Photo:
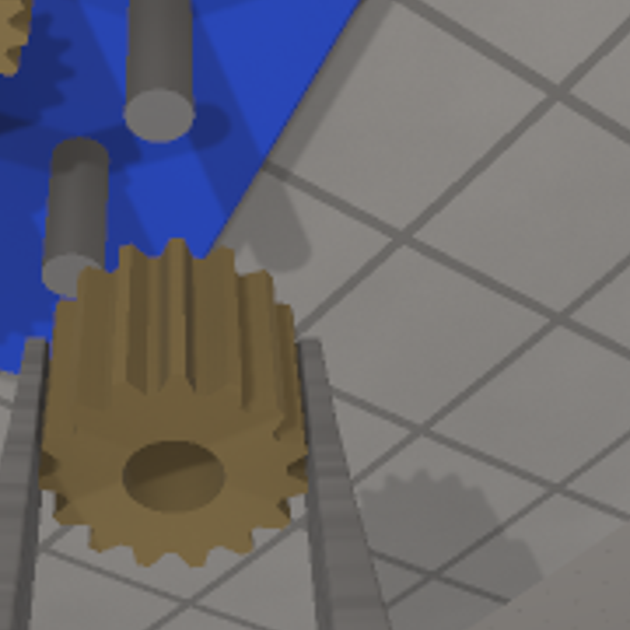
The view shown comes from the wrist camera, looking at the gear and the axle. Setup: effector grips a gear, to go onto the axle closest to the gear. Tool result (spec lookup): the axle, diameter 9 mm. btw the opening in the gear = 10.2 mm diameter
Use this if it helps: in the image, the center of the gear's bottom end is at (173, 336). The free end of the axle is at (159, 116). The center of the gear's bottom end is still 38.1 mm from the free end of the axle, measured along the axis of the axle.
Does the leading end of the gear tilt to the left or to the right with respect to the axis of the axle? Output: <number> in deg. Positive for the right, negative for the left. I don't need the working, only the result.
0
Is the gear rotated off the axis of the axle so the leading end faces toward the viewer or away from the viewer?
Away
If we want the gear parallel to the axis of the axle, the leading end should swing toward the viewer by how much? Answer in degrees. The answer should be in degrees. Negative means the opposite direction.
10
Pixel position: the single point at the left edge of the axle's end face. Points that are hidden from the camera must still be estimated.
(124, 116)
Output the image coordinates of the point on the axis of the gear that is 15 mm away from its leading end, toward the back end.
(173, 425)
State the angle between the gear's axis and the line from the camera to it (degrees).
38
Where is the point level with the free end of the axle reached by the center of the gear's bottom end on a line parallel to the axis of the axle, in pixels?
(172, 117)
